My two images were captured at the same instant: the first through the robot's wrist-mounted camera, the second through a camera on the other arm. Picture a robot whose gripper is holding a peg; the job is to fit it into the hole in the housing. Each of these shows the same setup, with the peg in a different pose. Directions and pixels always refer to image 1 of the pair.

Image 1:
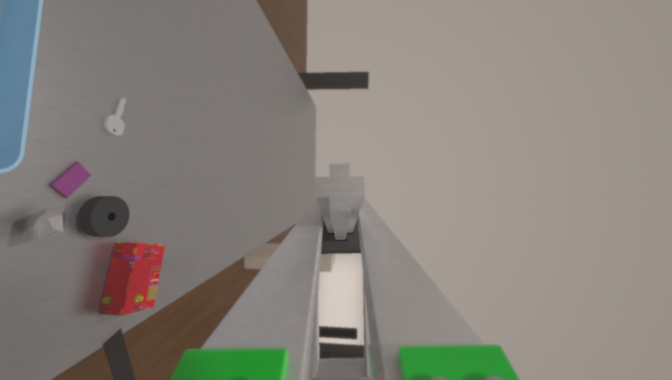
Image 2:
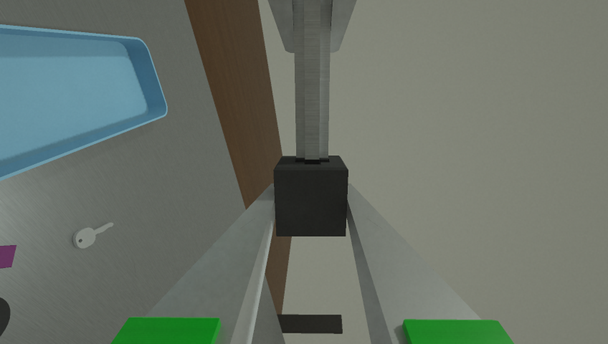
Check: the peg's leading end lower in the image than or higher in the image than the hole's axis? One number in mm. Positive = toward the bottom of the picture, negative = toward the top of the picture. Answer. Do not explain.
0.0
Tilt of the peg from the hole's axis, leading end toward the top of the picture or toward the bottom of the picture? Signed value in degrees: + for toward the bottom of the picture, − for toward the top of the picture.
0
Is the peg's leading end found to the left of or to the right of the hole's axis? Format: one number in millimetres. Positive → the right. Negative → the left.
0.0
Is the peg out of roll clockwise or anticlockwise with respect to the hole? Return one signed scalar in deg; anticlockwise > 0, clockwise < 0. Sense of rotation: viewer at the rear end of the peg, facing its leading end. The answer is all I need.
0
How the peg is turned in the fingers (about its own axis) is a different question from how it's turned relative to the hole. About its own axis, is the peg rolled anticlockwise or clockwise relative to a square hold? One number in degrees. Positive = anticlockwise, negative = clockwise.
0
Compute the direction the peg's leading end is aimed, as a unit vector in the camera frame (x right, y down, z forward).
[0.01, 0.27, 0.96]
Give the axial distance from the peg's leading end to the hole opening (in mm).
1.8 mm

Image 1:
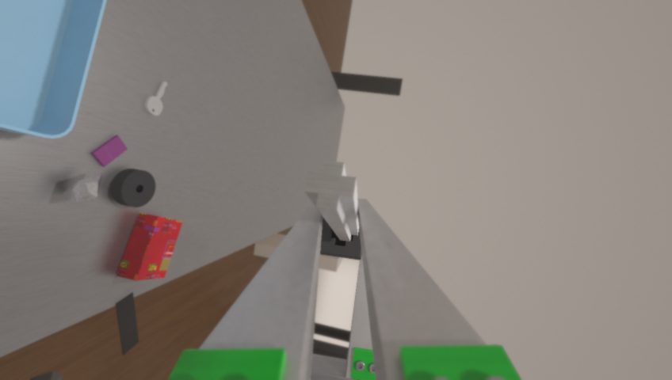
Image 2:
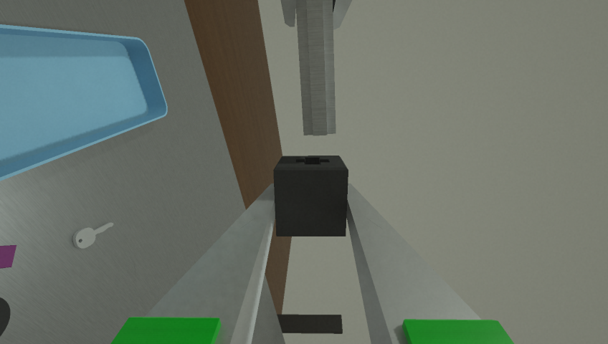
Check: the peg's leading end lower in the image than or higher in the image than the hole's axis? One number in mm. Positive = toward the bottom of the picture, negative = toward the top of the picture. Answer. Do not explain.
-1.3
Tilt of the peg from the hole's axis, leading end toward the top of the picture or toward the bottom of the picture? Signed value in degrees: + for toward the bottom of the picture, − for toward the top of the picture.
1
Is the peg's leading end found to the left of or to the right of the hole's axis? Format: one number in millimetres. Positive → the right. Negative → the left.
3.4
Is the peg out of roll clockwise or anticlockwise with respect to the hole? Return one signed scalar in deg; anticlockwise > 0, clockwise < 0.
0
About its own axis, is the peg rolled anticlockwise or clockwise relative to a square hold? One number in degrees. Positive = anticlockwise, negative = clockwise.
-9
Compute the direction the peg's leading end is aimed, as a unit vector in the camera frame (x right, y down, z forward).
[0.08, 0.29, 0.95]
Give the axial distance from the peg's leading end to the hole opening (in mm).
11.1 mm

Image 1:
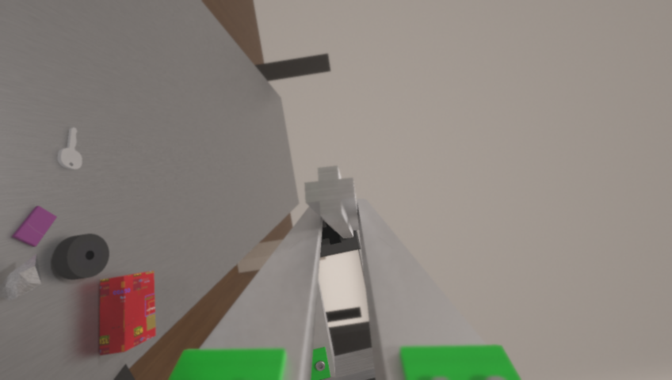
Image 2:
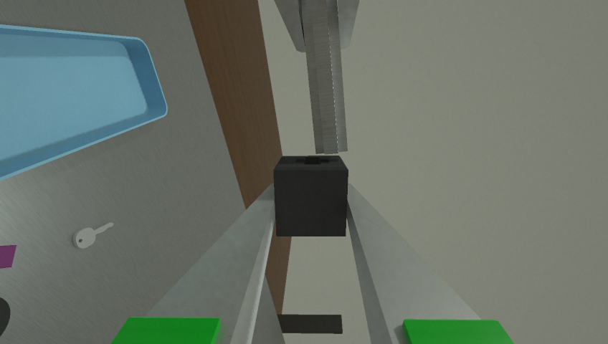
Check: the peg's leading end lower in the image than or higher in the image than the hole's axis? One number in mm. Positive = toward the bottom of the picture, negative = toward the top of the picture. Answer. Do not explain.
-2.7
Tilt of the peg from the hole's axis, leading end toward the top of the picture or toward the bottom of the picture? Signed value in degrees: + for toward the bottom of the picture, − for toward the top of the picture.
2
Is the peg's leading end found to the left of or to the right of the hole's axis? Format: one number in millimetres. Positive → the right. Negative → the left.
8.0
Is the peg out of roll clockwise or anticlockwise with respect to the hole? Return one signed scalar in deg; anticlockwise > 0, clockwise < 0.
-7
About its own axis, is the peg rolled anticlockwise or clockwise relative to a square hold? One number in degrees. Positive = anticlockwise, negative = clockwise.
4
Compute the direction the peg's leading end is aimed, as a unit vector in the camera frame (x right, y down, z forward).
[0.09, 0.25, 0.96]
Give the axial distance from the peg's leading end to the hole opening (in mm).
3.5 mm

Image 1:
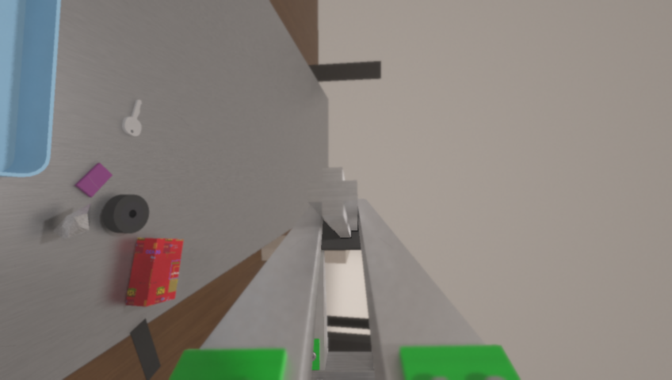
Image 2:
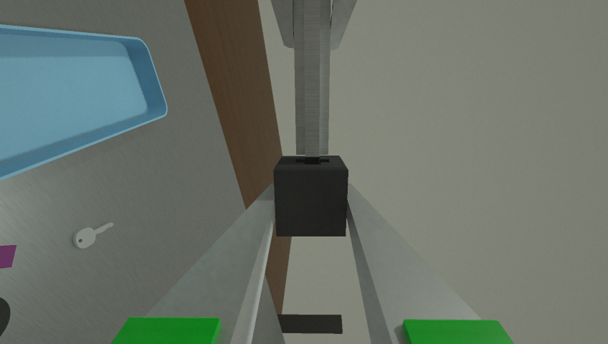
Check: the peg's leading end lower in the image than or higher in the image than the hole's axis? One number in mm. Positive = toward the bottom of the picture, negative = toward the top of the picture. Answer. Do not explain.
0.0
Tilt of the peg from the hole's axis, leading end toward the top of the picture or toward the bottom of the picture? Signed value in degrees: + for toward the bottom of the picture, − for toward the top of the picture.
0
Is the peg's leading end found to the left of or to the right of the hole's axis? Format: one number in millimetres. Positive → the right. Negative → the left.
0.0
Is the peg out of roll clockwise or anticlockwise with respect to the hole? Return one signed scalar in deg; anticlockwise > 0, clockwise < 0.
0
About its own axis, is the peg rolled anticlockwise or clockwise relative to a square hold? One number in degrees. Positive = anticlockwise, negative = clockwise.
0
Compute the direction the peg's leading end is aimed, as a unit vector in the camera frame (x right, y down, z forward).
[0.07, 0.24, 0.97]
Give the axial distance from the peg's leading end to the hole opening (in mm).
3.0 mm
